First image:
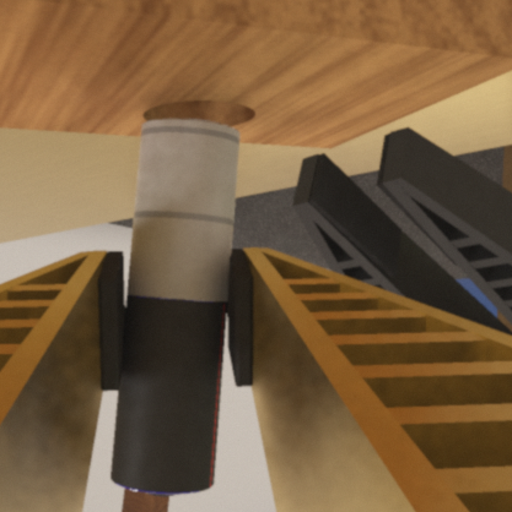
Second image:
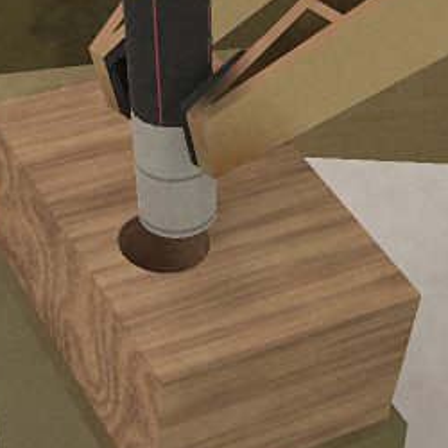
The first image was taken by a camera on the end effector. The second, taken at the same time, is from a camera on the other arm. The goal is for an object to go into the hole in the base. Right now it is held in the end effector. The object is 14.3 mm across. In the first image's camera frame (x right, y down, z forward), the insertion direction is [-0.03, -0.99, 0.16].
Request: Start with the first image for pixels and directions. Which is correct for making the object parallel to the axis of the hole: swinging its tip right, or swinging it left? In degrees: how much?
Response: left, 6 degrees

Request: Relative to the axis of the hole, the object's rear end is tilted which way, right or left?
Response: left

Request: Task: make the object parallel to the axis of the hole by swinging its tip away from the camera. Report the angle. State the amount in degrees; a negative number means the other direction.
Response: 3

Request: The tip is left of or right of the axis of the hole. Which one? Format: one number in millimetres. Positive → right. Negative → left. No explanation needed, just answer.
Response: -1.2

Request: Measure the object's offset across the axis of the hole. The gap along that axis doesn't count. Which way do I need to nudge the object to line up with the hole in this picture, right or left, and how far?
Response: Right, 1.2 mm

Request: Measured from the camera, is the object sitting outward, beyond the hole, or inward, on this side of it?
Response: Inward

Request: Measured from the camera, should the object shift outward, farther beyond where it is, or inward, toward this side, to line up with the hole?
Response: Outward
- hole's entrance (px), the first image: (199, 115)
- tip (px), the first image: (191, 127)
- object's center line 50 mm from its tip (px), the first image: (162, 482)
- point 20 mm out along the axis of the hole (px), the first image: (202, 247)
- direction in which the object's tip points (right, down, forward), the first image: [0.07, -0.99, 0.12]
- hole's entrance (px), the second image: (164, 241)
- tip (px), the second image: (177, 214)
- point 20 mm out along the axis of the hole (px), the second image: (170, 156)
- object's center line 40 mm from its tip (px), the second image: (168, 25)
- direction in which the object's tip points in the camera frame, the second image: [0.00, 0.73, 0.69]
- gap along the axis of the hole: 3.0 mm
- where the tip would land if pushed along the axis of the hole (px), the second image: (176, 226)
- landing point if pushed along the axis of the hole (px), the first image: (190, 107)
